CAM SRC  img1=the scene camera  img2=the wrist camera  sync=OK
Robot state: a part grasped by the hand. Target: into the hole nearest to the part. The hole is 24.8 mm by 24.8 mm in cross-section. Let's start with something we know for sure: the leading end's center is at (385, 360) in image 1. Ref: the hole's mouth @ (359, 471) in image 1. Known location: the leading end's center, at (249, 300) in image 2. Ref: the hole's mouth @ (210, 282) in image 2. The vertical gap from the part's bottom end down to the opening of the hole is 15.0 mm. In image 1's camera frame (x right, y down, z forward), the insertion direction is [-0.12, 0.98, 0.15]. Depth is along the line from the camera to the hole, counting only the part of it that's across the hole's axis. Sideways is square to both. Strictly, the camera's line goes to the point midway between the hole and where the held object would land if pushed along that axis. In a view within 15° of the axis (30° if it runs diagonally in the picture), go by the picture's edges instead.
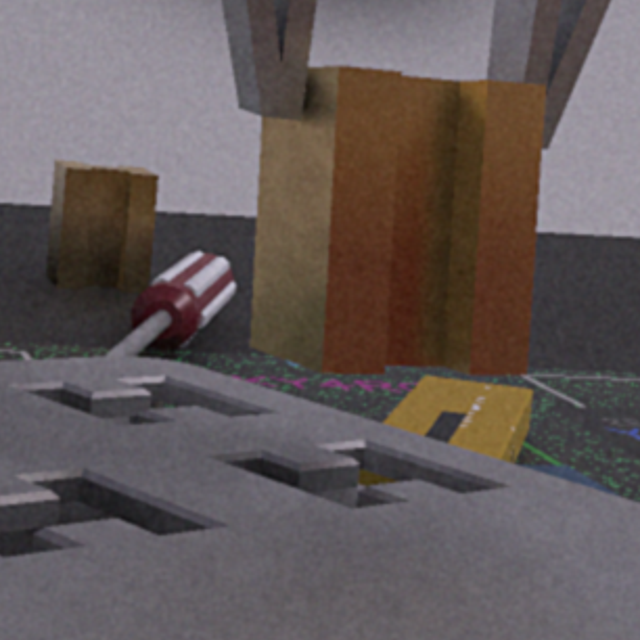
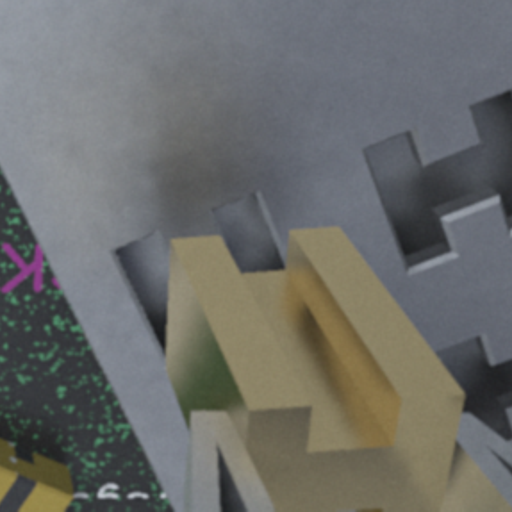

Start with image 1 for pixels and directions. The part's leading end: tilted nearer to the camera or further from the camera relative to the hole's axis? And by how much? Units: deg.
nearer, 3°
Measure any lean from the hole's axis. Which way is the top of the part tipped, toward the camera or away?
away
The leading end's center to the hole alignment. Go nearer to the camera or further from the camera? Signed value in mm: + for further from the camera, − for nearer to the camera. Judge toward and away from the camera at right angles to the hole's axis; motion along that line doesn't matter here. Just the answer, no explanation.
6.9
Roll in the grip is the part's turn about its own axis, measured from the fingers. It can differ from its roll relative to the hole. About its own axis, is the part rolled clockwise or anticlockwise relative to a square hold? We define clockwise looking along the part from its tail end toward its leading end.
anticlockwise
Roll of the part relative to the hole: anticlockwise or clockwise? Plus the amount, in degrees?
clockwise, 21°
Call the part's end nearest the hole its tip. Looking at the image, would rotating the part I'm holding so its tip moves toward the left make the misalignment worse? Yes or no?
No
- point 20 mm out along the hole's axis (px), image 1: (376, 308)
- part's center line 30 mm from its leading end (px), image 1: (400, 100)
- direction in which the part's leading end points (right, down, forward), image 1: [-0.07, 0.99, 0.10]
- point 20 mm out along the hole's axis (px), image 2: (250, 361)
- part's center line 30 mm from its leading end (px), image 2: (336, 462)
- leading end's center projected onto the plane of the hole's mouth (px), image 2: (219, 245)
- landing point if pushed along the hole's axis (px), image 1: (371, 486)
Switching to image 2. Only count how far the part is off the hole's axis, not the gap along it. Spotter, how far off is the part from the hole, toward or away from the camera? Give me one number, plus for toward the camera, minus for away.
+5.9 mm
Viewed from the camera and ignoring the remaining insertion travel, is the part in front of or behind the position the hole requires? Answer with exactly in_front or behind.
in_front
